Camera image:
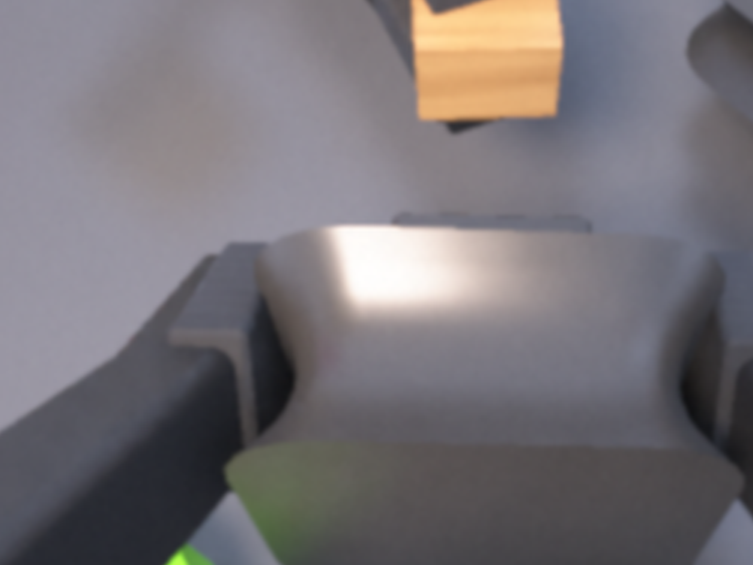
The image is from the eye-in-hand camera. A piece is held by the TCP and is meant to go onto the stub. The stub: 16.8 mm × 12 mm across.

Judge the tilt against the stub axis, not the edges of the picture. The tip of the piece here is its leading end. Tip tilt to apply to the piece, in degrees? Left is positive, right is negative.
+5°

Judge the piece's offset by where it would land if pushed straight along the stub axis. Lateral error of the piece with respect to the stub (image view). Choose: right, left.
Left

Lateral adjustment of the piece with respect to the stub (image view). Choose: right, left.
Right

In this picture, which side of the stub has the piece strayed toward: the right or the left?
It has strayed toward the left.

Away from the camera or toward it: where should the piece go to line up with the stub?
Toward it

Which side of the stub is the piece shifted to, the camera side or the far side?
The far side, 2 mm.

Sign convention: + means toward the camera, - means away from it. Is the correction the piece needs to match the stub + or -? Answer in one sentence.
The correction is +.
